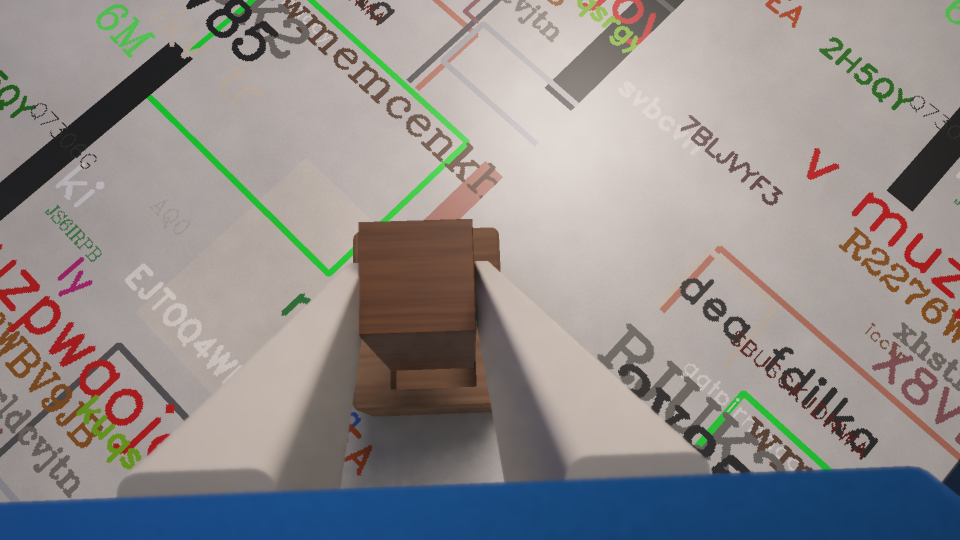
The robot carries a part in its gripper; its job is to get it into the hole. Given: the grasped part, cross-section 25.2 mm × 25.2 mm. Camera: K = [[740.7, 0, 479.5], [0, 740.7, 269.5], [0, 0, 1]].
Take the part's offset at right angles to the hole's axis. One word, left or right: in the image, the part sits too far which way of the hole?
right
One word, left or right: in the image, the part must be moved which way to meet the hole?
left
